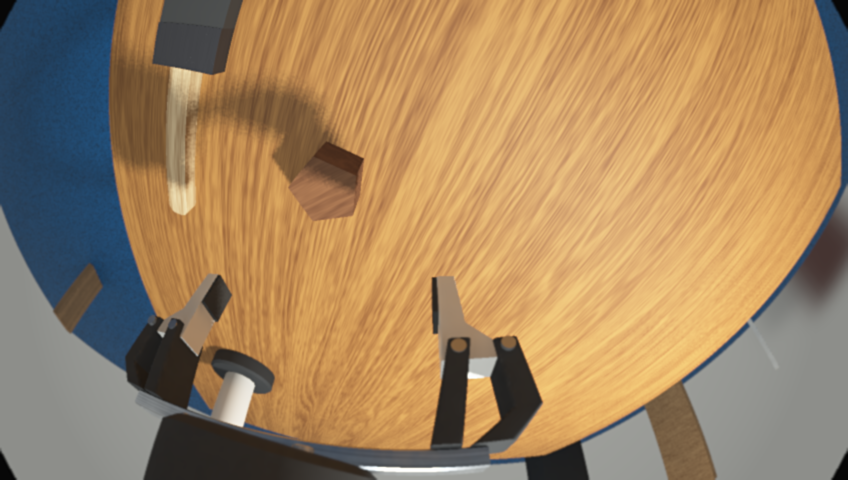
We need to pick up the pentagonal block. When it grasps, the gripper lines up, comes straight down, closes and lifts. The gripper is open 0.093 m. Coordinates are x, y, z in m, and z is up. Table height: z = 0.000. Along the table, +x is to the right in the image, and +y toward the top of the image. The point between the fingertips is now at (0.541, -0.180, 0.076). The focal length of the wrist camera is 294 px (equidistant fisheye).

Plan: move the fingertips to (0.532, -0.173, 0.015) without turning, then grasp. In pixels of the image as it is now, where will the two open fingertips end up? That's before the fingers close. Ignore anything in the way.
(258, 204) and (411, 197)

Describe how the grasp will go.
It's held firmly, and lifts cleanly.
